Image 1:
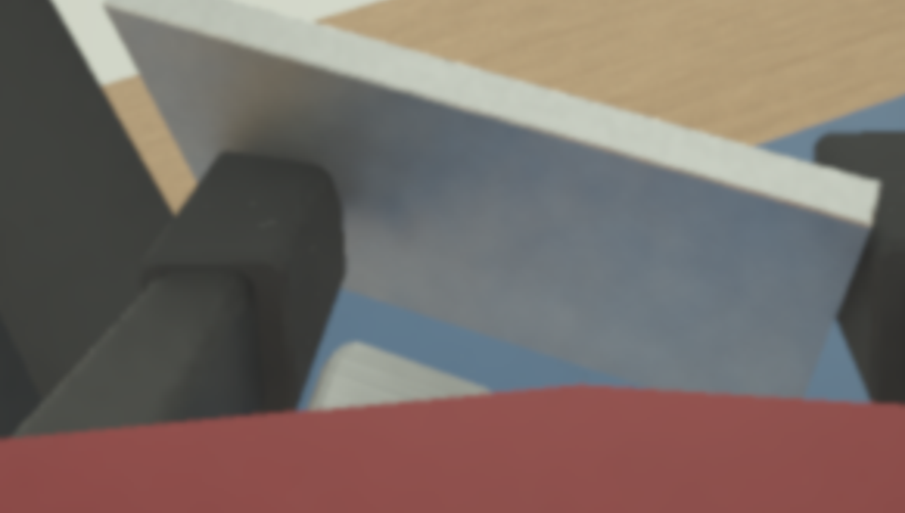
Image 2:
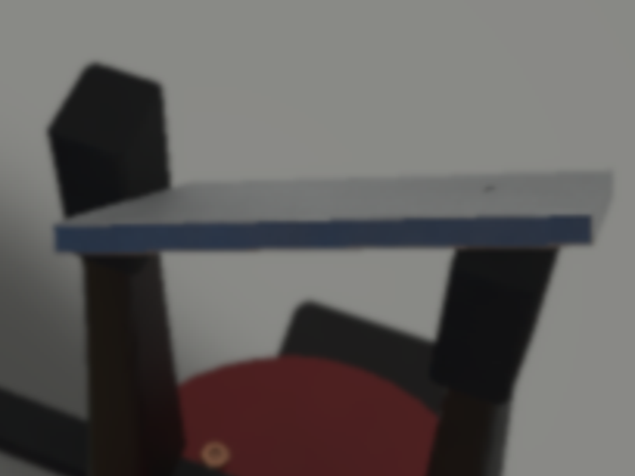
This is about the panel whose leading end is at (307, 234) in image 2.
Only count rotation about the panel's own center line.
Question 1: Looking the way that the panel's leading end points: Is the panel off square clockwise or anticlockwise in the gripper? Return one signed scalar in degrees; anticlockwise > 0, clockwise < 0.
-20
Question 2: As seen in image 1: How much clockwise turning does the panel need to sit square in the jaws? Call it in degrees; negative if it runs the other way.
-20
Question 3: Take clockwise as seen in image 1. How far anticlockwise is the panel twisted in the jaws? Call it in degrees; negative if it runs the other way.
-20
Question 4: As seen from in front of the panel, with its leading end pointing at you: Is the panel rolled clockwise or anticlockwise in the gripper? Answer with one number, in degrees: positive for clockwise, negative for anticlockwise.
-20
